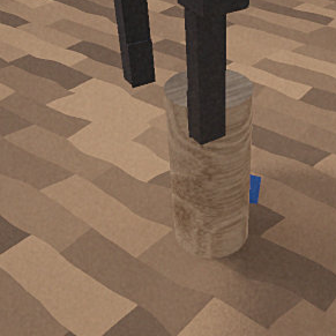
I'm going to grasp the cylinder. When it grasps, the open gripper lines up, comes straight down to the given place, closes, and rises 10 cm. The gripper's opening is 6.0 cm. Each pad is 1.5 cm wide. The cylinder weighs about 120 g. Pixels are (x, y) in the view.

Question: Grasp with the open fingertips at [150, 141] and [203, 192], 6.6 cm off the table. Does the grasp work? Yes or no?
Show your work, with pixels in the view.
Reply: Way in: clear.
The fingers overlap it by 4.2 cm from their tips.
They meet a corner or a slope.
That's too steep for friction to hold.
Answer: No
